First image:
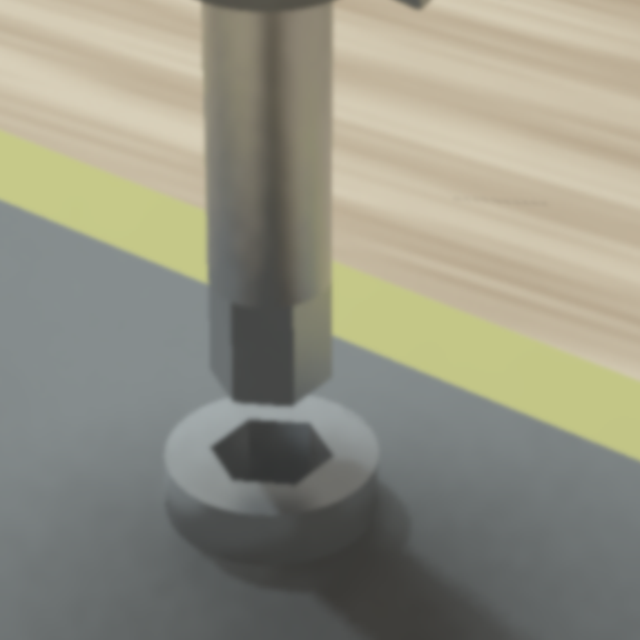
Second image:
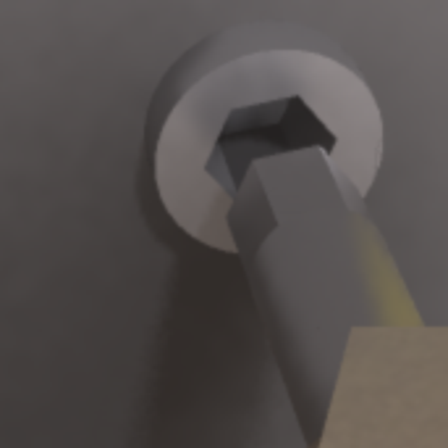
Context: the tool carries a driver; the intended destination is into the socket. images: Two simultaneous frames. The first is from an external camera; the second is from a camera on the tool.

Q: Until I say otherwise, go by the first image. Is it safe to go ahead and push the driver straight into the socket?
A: Yes. It's lined up and straight, so guide it straight in.
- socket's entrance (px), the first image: (271, 451)
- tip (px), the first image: (270, 380)
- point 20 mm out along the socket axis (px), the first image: (270, 243)
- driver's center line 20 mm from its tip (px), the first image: (268, 165)
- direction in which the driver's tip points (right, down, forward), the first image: [-0.03, 0.87, 0.49]
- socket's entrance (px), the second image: (271, 153)
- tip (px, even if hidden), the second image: (290, 198)
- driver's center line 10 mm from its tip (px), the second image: (319, 269)
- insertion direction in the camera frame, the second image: [-0.34, -0.36, 0.87]
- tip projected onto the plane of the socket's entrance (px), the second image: (271, 152)
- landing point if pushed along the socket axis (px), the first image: (271, 450)
